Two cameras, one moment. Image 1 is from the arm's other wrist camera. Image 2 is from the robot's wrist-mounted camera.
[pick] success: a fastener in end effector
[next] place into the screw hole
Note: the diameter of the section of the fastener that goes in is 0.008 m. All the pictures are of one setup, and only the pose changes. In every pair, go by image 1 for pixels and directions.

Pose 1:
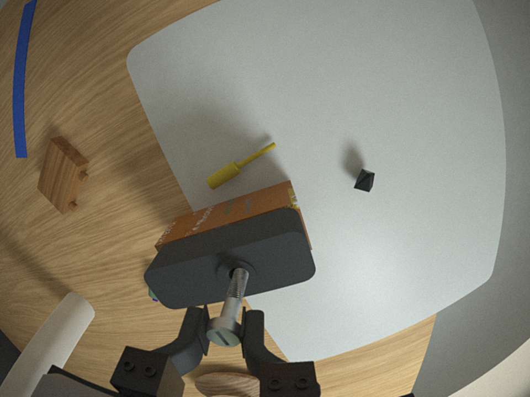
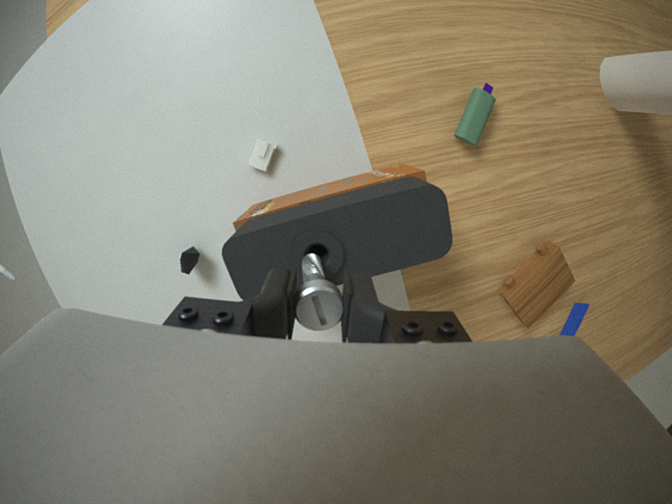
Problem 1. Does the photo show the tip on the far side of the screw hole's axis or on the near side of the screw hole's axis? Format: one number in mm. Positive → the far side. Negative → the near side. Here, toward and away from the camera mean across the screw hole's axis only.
-3.1
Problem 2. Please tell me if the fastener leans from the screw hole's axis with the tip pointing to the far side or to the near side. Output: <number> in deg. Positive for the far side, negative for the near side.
-4
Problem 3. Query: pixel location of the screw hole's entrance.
(236, 276)
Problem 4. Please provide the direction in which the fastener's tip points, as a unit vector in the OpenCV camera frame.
[0.11, -0.40, 0.91]

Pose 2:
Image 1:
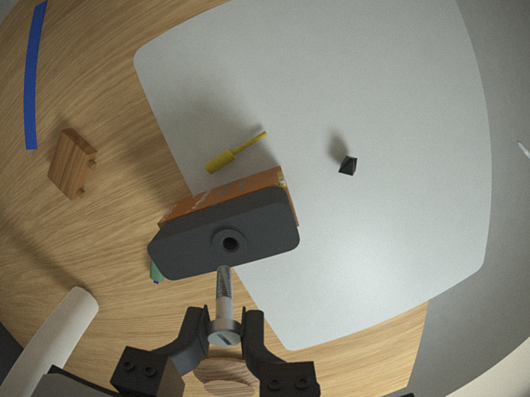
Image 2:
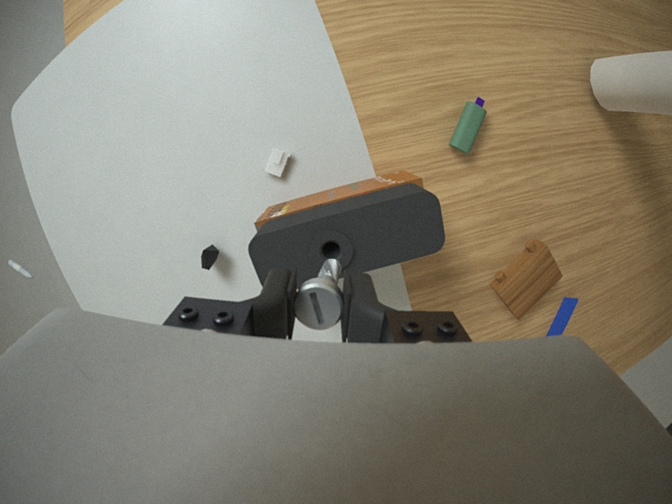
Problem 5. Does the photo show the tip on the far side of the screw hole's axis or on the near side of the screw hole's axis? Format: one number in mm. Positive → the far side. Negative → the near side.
1.4
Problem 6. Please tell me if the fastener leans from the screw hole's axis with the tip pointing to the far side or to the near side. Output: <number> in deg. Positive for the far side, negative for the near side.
-4
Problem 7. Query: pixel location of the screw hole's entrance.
(229, 244)
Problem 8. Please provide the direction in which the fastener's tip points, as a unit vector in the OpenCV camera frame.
[-0.12, -0.45, 0.88]

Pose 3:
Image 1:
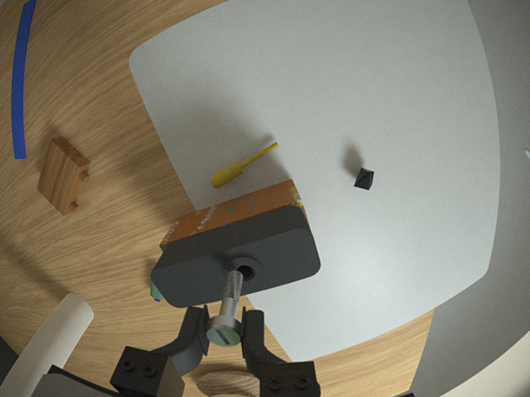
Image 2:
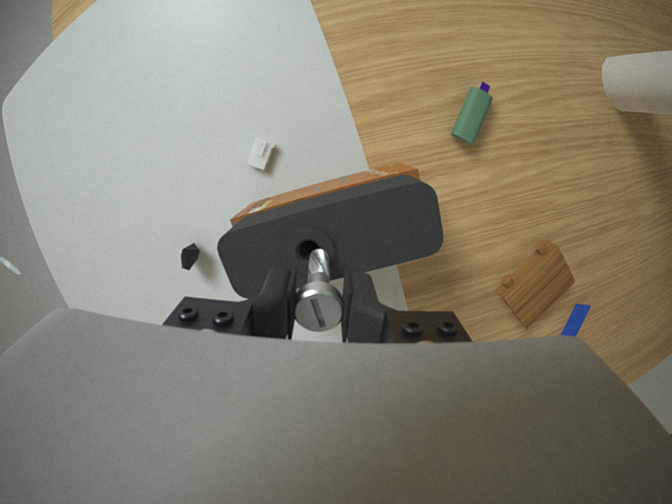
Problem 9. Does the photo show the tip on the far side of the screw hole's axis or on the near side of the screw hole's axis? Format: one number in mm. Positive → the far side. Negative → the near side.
-0.3
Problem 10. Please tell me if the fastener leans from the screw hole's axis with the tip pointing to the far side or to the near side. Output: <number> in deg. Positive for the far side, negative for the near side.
1
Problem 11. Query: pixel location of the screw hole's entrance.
(244, 273)
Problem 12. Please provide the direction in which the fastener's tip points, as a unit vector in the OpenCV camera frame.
[0.02, -0.34, 0.94]

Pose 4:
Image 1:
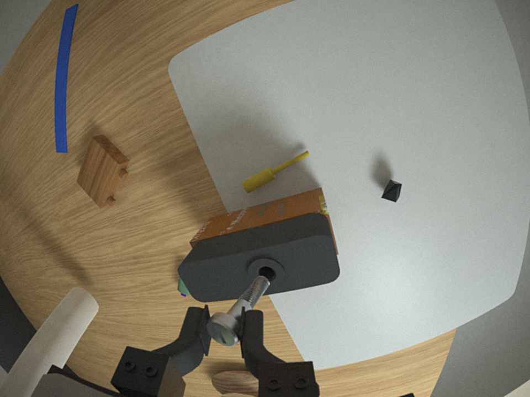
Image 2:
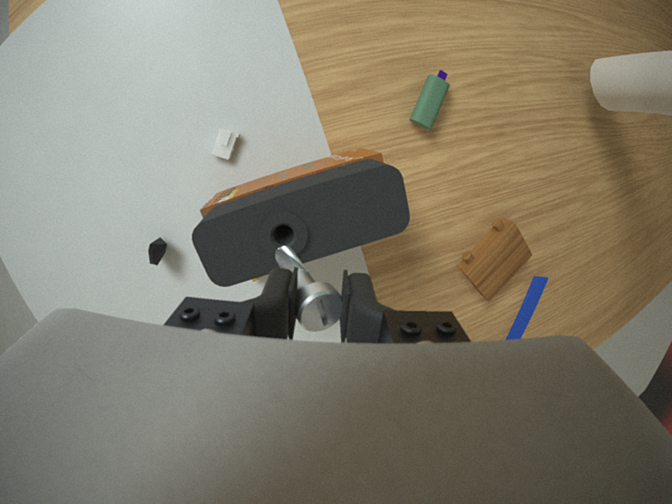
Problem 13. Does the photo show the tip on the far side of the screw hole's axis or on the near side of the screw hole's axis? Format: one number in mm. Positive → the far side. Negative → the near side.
-3.7
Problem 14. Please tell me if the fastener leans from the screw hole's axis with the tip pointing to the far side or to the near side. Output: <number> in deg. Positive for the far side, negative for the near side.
0
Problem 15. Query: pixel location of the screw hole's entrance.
(266, 274)
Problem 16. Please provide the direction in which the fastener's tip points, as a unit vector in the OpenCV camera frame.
[0.40, -0.26, 0.88]

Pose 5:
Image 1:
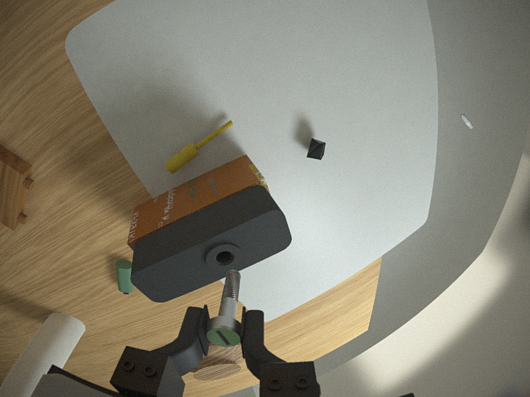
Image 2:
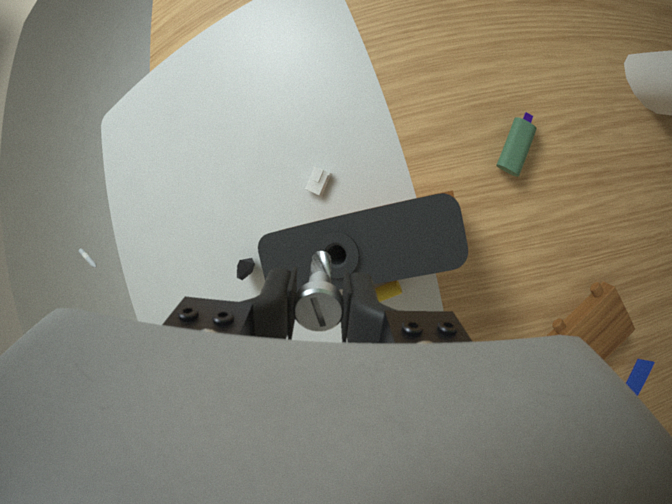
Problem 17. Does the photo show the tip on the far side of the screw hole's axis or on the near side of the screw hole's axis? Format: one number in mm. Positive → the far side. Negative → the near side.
0.3
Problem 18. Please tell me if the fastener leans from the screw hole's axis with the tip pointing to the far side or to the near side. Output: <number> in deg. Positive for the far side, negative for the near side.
13
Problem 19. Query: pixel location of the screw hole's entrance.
(224, 258)
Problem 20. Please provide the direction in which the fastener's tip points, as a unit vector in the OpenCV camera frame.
[0.00, -0.36, 0.93]
